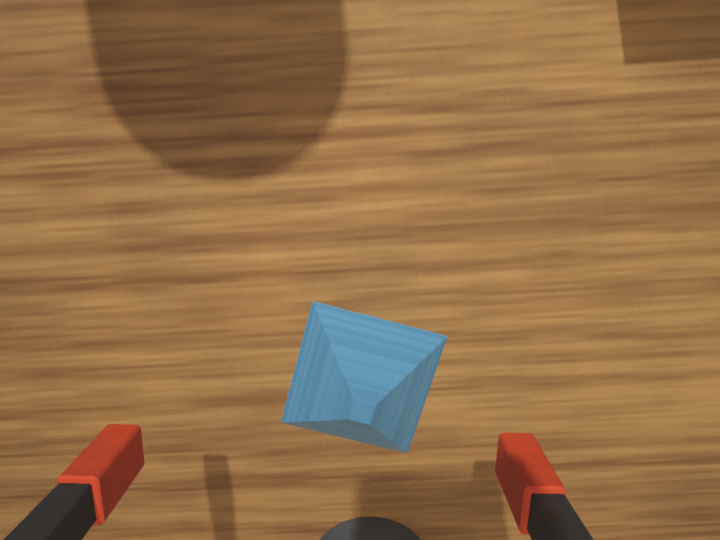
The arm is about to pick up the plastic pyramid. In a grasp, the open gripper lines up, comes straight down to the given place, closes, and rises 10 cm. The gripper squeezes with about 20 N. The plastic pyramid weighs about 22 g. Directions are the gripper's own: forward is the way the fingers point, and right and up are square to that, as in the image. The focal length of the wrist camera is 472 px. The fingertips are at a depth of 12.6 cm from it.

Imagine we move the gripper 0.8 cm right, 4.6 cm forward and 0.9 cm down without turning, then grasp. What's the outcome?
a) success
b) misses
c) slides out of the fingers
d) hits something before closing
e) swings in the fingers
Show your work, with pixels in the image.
Open fingertips: (223, 392) and (481, 398)
Their height above the table: 1.0 cm
Way in: clear.
The fingers overlap it by 1.3 cm from their tips.
They meet a corner or a slope.
That's too steep for friction to hold.
Answer: c
